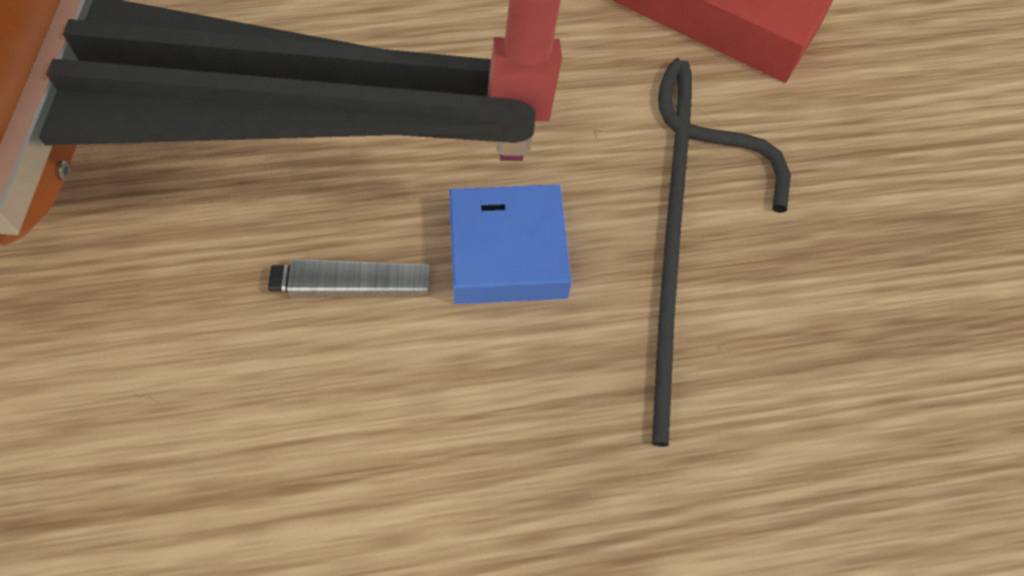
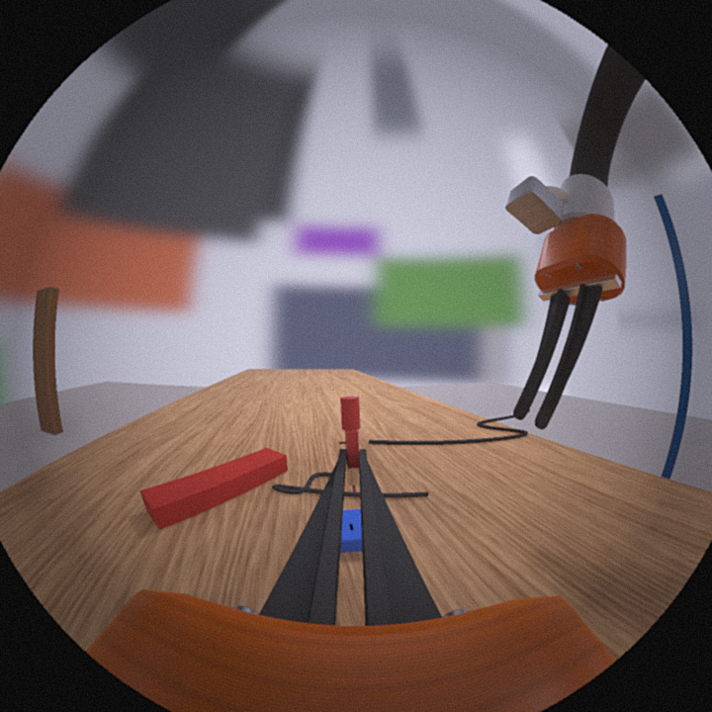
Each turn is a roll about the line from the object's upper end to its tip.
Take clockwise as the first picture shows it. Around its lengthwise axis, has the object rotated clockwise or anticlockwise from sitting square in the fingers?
anticlockwise
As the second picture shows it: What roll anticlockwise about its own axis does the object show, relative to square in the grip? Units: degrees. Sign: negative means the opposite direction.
8
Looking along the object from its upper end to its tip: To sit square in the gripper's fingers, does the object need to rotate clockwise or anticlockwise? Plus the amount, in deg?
clockwise, 8°
